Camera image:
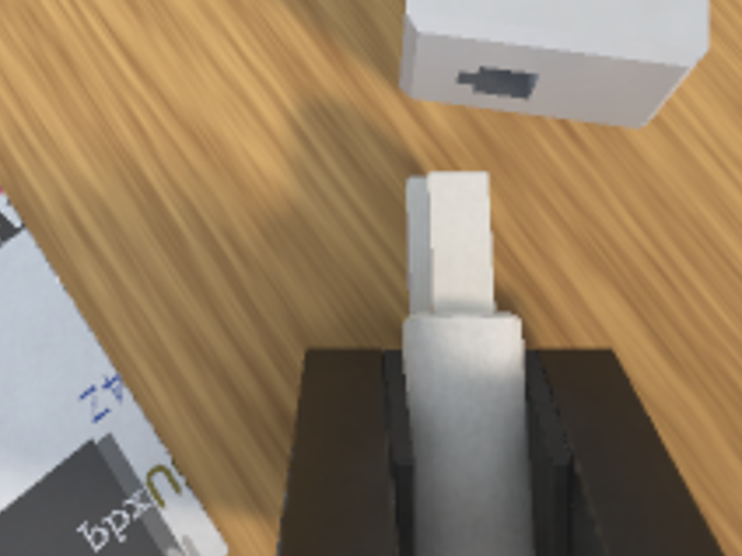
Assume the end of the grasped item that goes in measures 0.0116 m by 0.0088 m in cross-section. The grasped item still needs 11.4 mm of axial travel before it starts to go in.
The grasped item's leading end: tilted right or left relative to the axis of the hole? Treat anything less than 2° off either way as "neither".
left
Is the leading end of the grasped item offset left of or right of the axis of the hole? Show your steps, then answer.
Leading end at [454, 180], hole at [505, 83]
Gap along the axis ≈ 11.4 mm
Pushed straight in, it lands at [463, 83]
Its miss has a component of 41.1 px left
Scale that way ≈ 8.47 px/mm
Offset = 41.1 / 8.47 = 4.9 mm
=> left
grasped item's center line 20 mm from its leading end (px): [461, 368]
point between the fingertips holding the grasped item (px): [459, 441]
